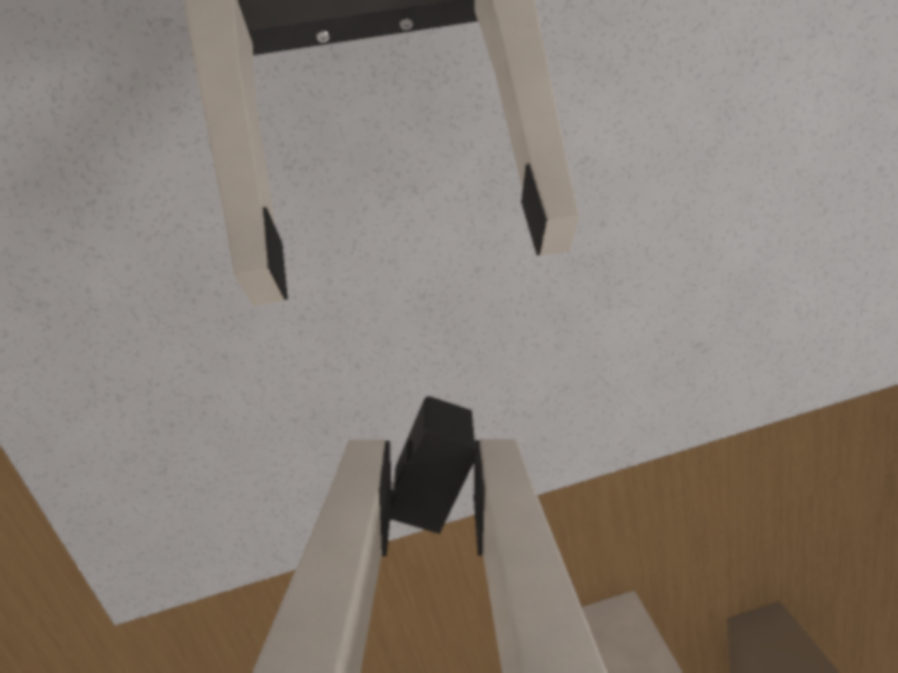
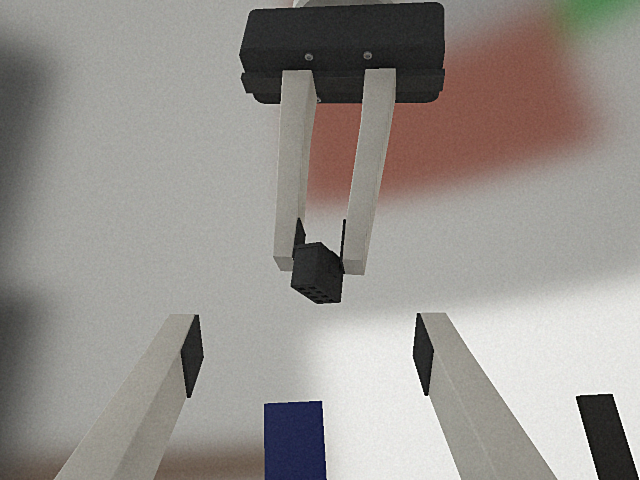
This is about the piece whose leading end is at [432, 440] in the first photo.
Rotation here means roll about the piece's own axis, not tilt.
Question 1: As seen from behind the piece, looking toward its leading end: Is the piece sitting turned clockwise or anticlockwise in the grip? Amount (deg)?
clockwise, 21°
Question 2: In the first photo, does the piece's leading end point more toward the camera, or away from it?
away
